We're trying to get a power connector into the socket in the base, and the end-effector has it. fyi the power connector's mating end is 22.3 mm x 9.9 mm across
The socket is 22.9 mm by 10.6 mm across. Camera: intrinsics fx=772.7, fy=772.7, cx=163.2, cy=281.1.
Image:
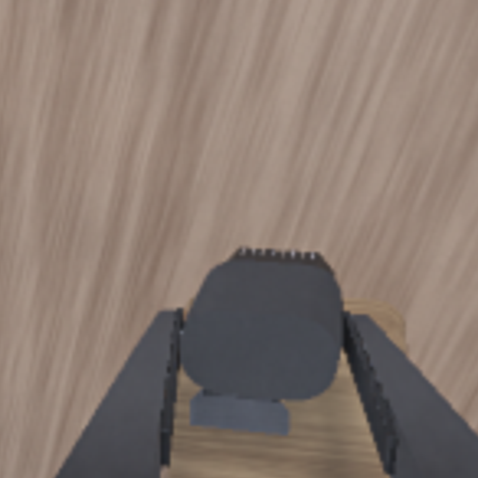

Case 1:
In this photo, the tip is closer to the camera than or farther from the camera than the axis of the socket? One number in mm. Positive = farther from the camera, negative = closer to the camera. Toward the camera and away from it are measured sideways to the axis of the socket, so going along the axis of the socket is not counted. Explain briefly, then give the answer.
Tip at (277, 273), socket at (238, 410)
Gap along the axis ≈ 7.1 mm
Pushed straight in, it lands at (282, 261)
Its miss has a component of 154.6 px closer to the camera
Scale that way ≈ 4.11 px/mm
Offset = 154.6 / 4.11 = 37.6 mm
Final answer: -37.6
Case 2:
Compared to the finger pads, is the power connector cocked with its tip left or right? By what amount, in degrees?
9° right
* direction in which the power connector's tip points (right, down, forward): [0.22, -0.35, 0.91]
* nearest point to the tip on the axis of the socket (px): (232, 426)
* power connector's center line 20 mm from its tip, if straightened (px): (262, 312)
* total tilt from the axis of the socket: 3°
